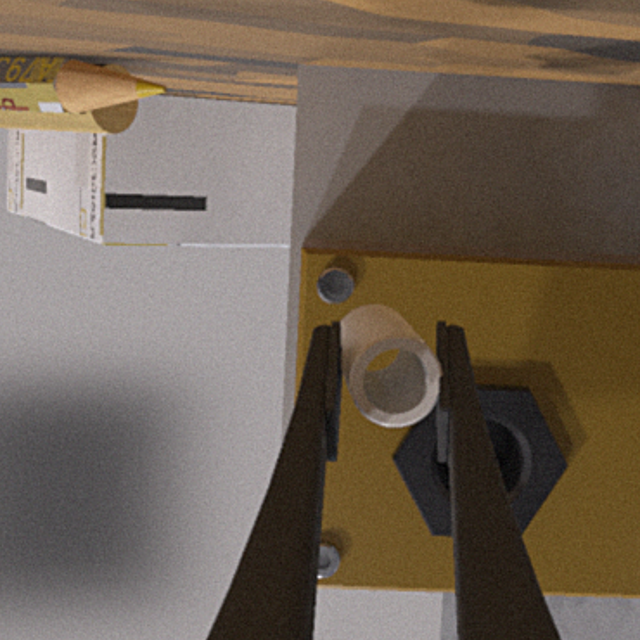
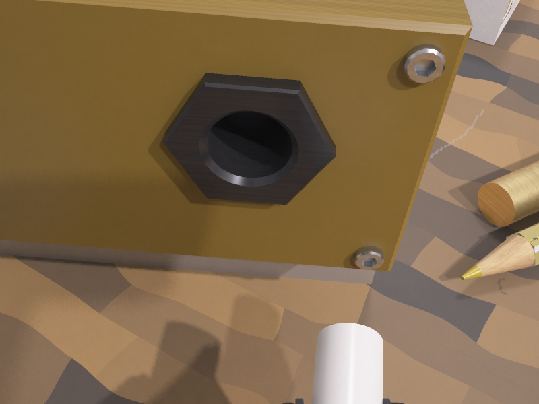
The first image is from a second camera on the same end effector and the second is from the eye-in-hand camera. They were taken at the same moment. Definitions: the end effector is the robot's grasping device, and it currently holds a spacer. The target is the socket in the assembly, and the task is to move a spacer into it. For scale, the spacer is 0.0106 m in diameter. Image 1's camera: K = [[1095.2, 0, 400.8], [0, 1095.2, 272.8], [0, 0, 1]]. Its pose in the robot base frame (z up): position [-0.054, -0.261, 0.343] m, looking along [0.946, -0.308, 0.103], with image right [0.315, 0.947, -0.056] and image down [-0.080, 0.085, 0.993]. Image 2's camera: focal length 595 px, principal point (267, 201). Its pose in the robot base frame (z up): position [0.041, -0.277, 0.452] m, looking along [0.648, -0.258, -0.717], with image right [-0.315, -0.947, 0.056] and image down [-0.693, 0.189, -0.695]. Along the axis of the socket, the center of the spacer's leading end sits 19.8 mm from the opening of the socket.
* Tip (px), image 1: (372, 343)
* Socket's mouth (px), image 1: (481, 463)
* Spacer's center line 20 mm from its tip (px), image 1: (391, 373)
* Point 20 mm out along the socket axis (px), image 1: (500, 504)
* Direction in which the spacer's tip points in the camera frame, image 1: [-0.13, -0.11, 0.98]
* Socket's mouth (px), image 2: (248, 150)
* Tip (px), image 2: (349, 341)
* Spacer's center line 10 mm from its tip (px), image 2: (347, 399)
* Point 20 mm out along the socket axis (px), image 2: (236, 247)
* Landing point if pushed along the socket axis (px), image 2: (345, 247)
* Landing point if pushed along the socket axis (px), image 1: (368, 321)

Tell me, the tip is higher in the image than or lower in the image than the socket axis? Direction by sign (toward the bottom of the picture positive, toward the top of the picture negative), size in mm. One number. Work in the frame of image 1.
-22.5

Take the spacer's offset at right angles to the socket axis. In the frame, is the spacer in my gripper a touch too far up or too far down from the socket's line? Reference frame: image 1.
up

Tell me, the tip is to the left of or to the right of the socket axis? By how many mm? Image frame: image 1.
Left, 17.5 mm

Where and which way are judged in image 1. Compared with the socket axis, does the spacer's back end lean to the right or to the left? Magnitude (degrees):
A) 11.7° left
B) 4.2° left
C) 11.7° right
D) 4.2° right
D

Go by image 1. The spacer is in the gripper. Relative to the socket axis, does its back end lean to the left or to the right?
Right
